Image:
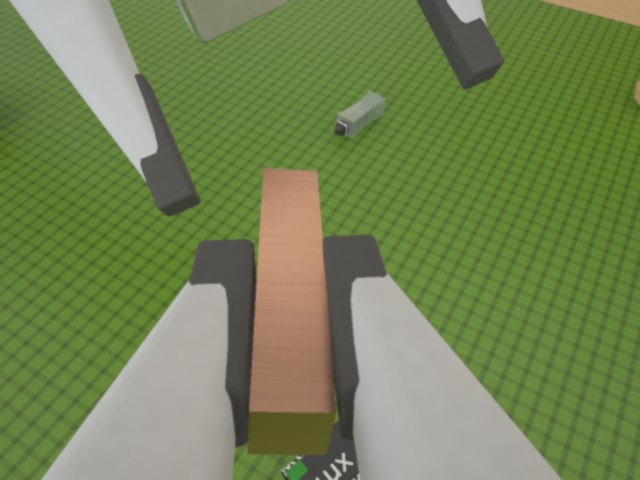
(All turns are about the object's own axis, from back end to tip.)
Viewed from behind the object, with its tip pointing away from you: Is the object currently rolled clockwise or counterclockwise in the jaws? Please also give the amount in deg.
Clockwise, 6 degrees
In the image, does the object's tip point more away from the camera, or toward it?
Away
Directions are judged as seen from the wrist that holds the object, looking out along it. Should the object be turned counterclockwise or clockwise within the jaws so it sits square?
Counterclockwise
